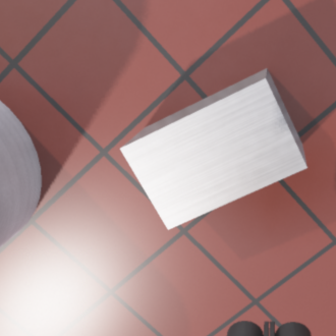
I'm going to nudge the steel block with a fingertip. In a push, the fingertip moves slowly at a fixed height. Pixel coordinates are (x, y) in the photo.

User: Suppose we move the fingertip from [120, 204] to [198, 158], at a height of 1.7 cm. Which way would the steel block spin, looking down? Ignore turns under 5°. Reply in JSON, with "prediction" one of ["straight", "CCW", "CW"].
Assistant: {"prediction": "straight"}
